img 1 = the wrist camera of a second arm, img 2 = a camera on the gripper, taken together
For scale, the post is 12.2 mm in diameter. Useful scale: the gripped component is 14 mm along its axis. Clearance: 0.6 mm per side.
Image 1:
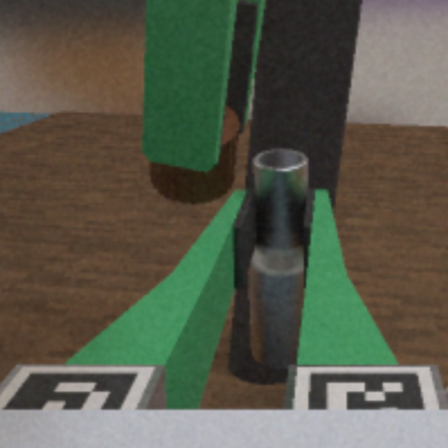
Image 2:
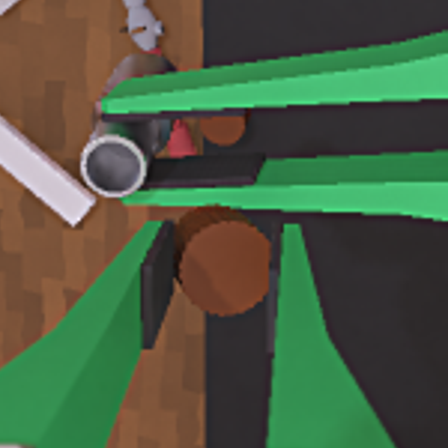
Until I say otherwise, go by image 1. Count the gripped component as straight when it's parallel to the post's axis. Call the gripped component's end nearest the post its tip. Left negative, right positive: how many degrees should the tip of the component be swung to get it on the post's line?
6°

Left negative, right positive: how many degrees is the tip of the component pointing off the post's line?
-6°

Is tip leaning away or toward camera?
away

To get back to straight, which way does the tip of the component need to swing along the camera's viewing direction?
Toward the camera

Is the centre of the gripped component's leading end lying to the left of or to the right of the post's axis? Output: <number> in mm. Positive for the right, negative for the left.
-18.8

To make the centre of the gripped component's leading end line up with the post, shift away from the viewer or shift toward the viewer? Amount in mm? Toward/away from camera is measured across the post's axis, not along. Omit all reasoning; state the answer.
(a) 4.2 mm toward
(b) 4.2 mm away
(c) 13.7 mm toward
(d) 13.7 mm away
d

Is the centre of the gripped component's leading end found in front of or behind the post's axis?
in front
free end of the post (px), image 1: (280, 158)
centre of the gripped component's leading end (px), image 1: (192, 176)
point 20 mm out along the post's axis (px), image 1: (278, 73)
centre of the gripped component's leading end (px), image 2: (211, 248)
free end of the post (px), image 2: (113, 167)
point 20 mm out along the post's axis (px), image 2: (94, 211)
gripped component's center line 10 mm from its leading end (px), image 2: (223, 262)
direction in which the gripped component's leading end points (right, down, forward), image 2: [-0.27, -0.20, 0.94]
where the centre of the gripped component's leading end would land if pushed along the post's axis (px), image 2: (212, 242)
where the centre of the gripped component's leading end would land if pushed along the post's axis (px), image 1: (193, 188)

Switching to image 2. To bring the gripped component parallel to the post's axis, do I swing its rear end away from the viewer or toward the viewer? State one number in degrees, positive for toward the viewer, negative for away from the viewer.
-14

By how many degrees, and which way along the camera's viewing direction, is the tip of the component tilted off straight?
14° away from the camera

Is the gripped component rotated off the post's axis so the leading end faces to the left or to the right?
left
